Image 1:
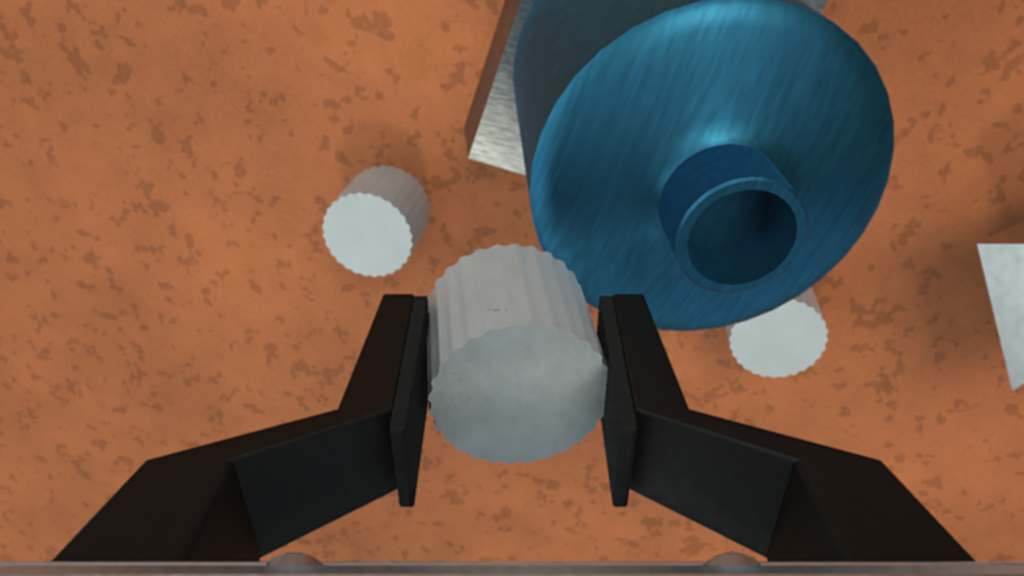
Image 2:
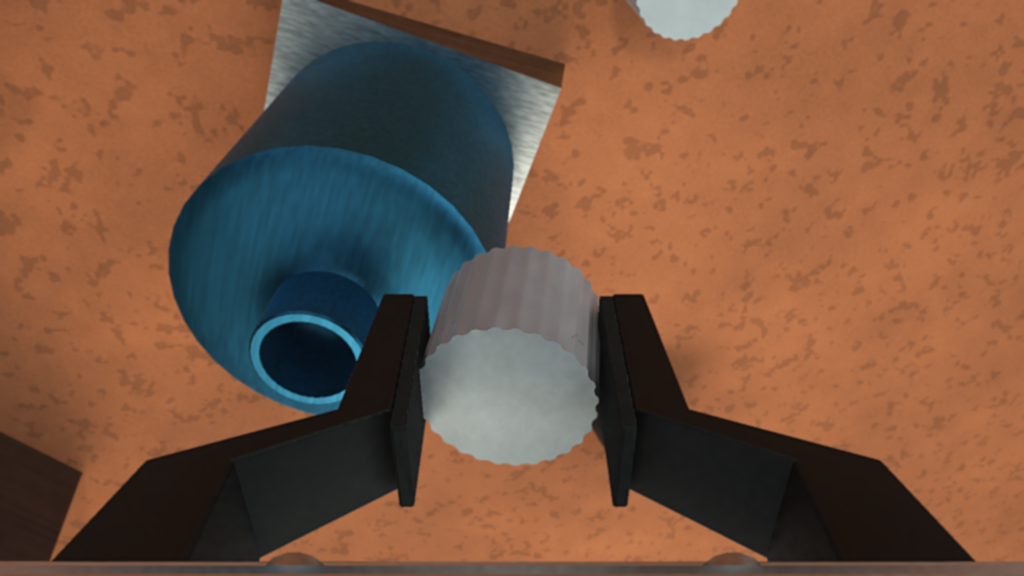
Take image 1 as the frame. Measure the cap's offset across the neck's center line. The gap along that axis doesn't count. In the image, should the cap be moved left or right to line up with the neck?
Right
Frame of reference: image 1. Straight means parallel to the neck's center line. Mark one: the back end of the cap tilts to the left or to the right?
right
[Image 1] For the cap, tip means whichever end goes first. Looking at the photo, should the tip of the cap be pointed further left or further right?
It should be pointed further right.
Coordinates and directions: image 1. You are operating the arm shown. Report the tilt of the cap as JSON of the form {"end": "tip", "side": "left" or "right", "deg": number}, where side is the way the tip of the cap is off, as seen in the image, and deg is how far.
{"end": "tip", "side": "left", "deg": 3}
